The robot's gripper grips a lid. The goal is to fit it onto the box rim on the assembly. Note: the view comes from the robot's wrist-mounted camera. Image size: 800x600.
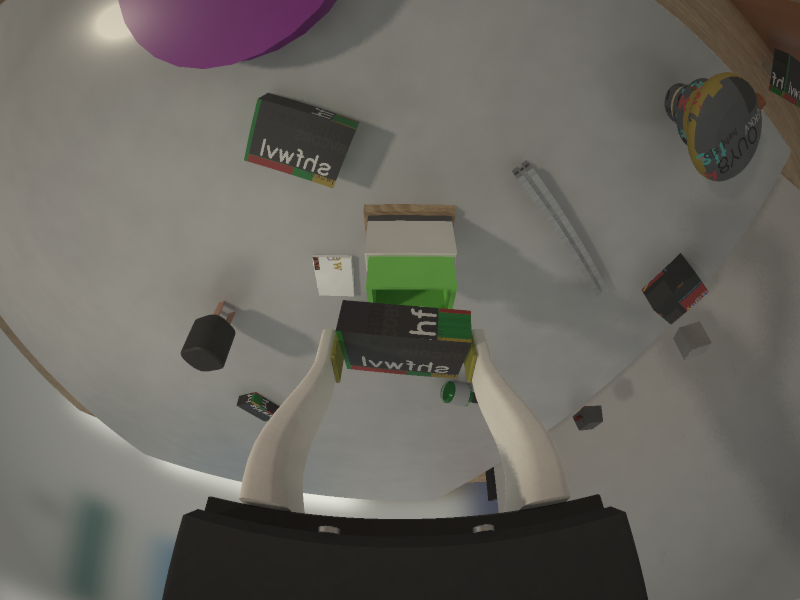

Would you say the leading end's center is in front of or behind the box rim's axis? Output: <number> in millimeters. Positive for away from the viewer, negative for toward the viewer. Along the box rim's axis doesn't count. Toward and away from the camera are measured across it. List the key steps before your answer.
Leading end at (405, 327), box rim at (411, 304)
Gap along the axis ≈ 21.2 mm
Pushed straight on, it lands at (404, 286)
Its miss has a component of 18.0 px toward the viewer
Scale that way ≈ 1.32 px/mm
Offset = 18.0 / 1.32 = 13.6 mm
Answer: -13.6
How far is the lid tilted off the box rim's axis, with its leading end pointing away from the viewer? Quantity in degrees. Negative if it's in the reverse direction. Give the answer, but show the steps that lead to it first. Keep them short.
If it were straight, the lid would be seen about 59° from end-on
It's seen about 59° from end-on
Its back end leans 59 - 59 = 0°
Answer: 0
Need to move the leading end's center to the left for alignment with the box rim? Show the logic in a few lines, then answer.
Leading end at (405, 327), box rim at (411, 304)
Gap along the axis ≈ 21.2 mm
Pushed straight on, it lands at (404, 286)
Its miss has a component of 5.9 px to the left
Scale that way ≈ 2.2 px/mm
Offset = 5.9 / 2.2 = 2.7 mm
Answer: No
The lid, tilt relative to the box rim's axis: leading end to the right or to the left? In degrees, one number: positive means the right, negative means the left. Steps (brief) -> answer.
Leading end at (405, 327)
10 mm back along its center line: (403, 349)
If it were straight, that would be at (405, 350)
The difference has a component of 2.4 px to the left
At about 2.6 px/mm, that's 2.4 / 2.6 = 0.9 mm
Its back end leans asin(0.9 / 10) = 5° that way, so its leading end points to the right
Answer: 5
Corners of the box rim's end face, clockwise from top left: (365, 287), (457, 287), (450, 318), (370, 318)
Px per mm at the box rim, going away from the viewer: 1.2
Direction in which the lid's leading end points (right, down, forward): [0.09, -0.80, 0.59]
